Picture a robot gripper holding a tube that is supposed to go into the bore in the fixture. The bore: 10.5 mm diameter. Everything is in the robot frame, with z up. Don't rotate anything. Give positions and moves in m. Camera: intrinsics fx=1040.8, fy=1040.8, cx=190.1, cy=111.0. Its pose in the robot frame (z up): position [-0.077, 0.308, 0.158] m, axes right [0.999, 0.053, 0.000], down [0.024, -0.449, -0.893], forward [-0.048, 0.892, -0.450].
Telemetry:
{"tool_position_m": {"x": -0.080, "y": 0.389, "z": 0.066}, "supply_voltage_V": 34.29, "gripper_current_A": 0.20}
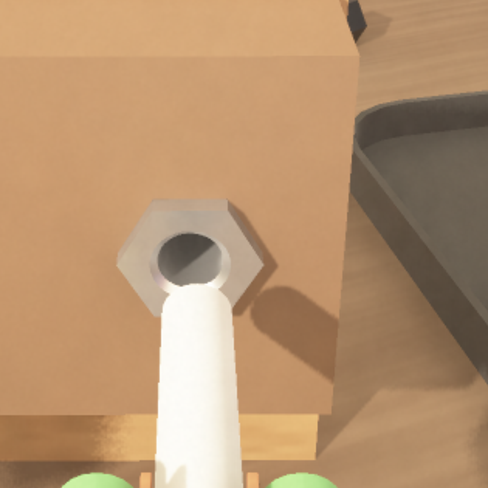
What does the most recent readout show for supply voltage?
34.29 V
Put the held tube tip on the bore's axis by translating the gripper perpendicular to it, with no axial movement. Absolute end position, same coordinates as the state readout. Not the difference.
{"x": -0.081, "y": 0.389, "z": 0.065}
